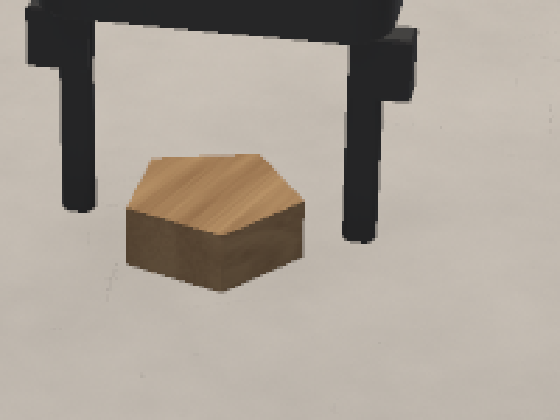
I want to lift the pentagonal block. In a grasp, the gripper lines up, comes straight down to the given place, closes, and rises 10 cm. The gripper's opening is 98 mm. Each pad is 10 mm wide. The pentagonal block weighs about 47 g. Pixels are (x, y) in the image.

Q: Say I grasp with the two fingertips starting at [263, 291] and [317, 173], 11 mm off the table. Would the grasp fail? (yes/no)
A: yes
